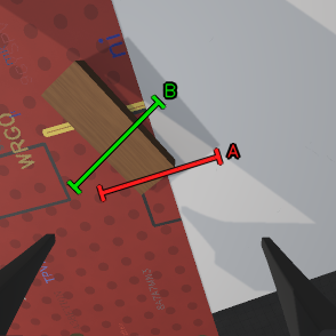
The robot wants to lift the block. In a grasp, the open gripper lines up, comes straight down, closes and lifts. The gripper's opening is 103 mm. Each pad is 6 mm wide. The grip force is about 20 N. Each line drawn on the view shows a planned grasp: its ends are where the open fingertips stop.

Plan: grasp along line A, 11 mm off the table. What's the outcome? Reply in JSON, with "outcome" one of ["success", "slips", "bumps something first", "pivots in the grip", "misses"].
{"outcome": "slips"}
